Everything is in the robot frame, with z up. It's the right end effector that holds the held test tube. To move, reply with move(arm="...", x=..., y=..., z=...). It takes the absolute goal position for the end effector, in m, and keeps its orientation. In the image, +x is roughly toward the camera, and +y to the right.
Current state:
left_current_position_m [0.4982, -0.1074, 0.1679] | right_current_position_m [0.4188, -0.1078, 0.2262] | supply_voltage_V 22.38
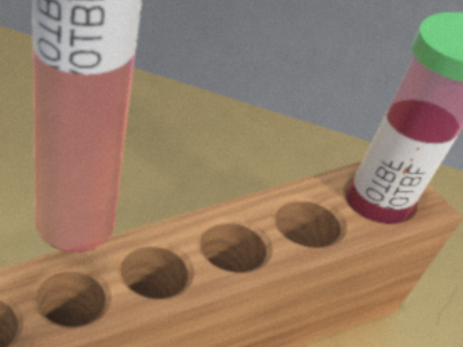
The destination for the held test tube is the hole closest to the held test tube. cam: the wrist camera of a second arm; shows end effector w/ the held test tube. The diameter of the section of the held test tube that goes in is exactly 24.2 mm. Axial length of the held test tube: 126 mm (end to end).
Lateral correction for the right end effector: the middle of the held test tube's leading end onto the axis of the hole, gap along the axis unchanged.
move(arm="right", x=0.4187, y=-0.1077, z=0.2262)
